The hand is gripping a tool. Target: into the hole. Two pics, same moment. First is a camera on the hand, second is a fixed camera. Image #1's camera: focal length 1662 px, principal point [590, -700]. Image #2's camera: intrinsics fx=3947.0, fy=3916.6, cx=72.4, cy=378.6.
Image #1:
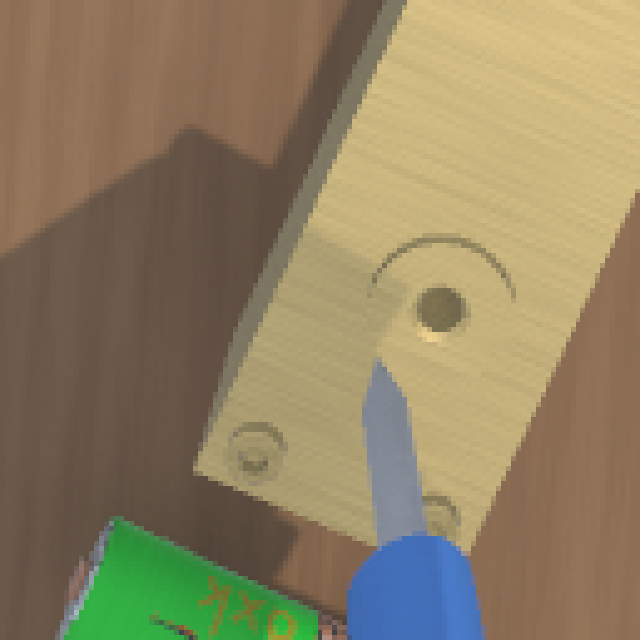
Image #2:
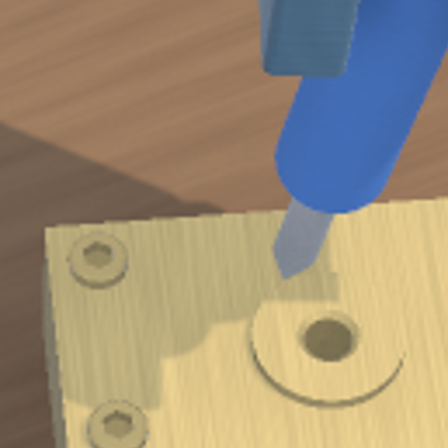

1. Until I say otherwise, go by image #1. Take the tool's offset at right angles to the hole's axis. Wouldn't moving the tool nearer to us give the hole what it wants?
Yes
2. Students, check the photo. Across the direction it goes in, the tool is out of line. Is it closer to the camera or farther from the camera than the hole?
Farther
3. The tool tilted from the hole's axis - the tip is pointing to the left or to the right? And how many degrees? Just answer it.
12° left
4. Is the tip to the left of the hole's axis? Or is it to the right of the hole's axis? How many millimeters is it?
6.1 mm left
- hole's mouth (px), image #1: [440, 314]
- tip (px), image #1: [378, 362]
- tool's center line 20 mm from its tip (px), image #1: [397, 501]
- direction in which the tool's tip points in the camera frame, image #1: [-0.22, -0.07, 0.97]
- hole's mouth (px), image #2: [328, 335]
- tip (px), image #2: [284, 276]
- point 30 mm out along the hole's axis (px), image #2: [347, 182]
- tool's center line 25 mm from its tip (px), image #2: [322, 185]
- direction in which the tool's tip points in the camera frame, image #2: [-0.10, 0.35, 0.93]
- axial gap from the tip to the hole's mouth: 4.9 mm
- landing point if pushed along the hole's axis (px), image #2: [282, 299]
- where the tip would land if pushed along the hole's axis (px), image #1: [383, 332]
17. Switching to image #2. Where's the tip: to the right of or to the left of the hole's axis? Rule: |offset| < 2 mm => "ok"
left
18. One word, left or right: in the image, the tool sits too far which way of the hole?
left
